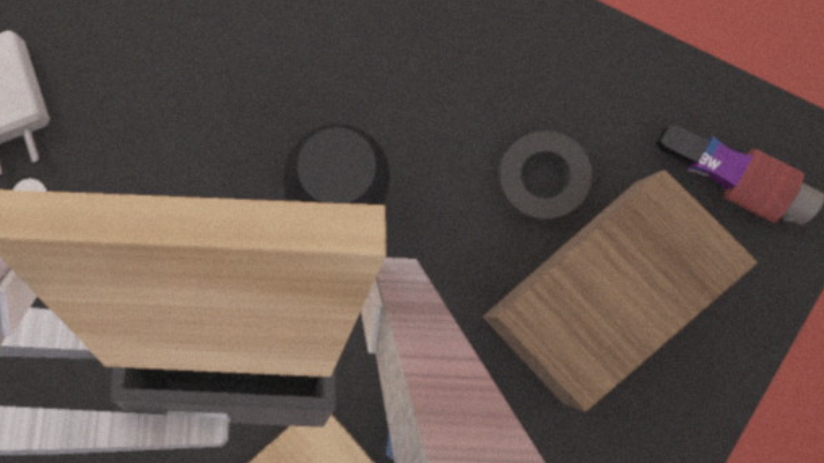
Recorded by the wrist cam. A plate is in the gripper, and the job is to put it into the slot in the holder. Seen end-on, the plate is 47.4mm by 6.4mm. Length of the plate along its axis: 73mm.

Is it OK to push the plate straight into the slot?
Yes. It's lined up and straight, so slide it straight in.
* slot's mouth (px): [223, 377]
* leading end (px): [218, 356]
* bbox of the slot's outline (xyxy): [122, 357, 324, 397]
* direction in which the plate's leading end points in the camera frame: [0.01, 0.35, 0.94]
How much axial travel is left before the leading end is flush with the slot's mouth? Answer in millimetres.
Hard to tell when looking along the axis: probably 15 to 34 mm. A look from the side would help.
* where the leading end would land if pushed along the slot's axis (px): [223, 378]
